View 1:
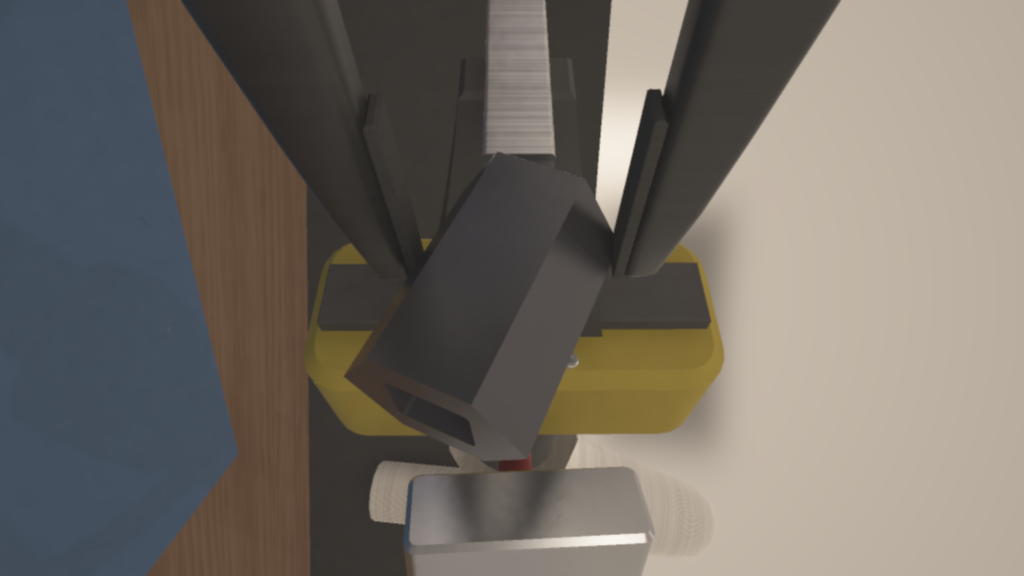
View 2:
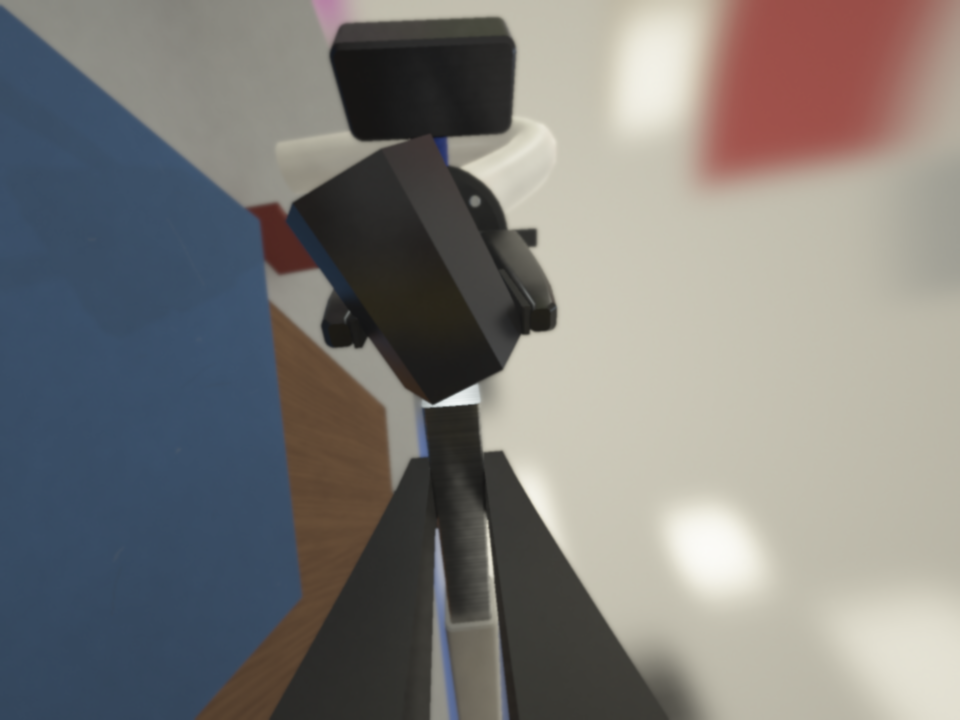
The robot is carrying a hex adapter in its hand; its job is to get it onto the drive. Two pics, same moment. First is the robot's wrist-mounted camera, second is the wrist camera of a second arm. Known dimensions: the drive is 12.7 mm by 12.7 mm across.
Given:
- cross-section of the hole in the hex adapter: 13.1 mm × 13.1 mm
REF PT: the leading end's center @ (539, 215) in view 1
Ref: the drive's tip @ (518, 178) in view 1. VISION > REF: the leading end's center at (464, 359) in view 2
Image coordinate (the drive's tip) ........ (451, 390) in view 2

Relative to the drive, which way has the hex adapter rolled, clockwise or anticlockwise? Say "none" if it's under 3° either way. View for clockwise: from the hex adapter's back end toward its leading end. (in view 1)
none

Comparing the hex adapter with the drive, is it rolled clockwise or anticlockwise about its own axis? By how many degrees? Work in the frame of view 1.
1° anticlockwise

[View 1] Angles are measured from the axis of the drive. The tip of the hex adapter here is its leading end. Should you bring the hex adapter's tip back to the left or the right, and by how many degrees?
The left, 25°

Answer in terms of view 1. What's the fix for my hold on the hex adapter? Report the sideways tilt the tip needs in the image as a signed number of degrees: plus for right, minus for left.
-25°

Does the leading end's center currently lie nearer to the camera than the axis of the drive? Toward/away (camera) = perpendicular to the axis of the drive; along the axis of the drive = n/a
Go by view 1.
No
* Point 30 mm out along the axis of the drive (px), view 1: (521, 324)
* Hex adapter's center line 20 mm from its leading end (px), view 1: (490, 306)
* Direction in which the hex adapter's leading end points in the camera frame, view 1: [0.41, -0.78, 0.47]
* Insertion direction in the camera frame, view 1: [-0.01, -0.85, 0.52]
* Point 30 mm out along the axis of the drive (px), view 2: (438, 256)
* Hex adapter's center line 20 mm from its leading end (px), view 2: (415, 278)
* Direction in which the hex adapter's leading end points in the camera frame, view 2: [0.46, 0.79, 0.40]
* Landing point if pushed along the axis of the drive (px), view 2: (466, 390)
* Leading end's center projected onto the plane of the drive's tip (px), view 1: (537, 181)
